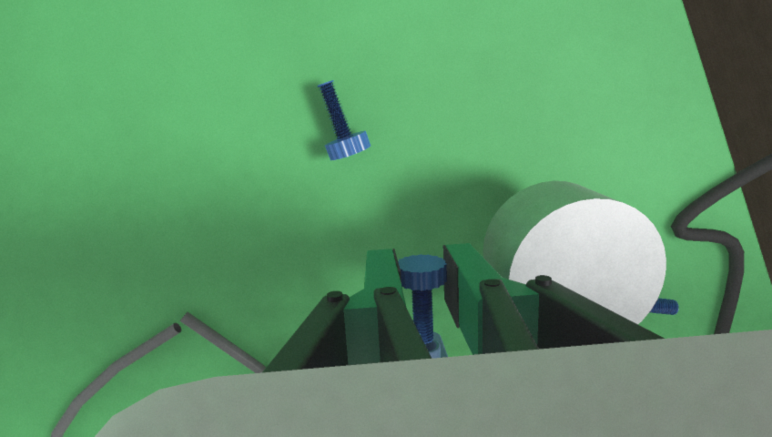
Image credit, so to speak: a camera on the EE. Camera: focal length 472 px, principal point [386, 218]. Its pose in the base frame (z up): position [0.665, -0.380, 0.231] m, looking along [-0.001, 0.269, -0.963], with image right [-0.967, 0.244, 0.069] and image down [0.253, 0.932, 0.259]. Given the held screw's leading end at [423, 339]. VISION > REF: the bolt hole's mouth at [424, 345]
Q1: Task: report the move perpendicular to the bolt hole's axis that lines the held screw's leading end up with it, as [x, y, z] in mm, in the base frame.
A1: [-0.7, 0.1, -2.3]

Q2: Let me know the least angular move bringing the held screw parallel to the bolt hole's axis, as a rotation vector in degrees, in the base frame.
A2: [0, 0, 0]

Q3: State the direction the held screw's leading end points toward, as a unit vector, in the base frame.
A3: [0.19, 0.98, 0.00]

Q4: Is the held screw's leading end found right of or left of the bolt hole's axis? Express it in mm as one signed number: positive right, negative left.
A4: -0.4

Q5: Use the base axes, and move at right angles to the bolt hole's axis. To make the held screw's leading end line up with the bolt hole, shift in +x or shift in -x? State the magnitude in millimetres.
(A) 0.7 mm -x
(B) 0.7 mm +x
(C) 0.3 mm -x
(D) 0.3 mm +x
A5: A

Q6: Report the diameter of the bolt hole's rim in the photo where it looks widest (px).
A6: 24 px

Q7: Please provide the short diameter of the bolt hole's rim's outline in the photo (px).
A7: 12 px

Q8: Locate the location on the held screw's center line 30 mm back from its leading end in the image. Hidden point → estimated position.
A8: [420, 267]

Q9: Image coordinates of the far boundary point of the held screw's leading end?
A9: [423, 334]

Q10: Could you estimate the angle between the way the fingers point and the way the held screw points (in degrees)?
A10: 90°

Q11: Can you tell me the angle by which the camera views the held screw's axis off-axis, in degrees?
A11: 60°

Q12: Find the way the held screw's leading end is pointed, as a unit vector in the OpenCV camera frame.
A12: [0.06, 0.96, 0.26]

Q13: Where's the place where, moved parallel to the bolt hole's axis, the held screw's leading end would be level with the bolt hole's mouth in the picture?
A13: [424, 348]

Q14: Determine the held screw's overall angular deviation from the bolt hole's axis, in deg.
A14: 0°
